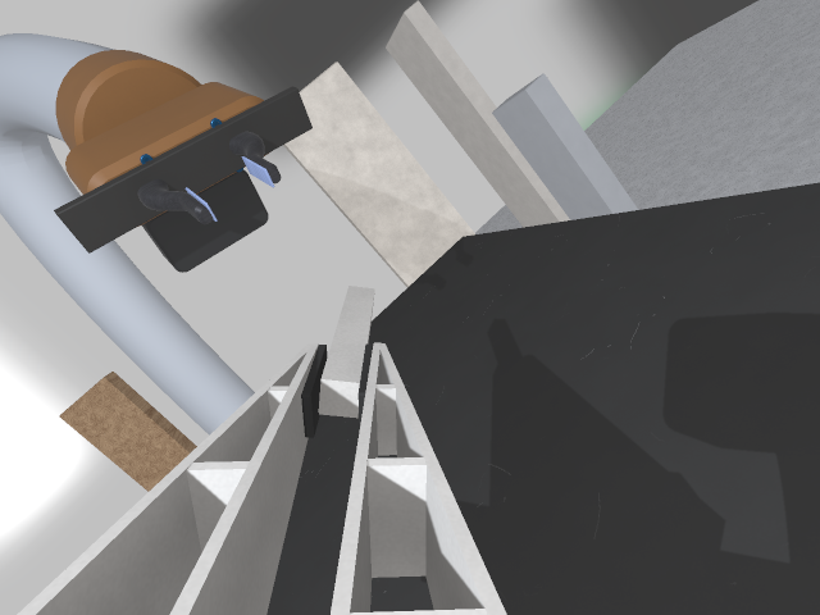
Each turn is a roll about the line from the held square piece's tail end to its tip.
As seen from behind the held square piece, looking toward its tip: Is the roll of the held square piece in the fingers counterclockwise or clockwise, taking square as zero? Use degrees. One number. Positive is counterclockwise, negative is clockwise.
-8
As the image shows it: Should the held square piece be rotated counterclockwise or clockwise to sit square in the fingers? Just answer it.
Counterclockwise
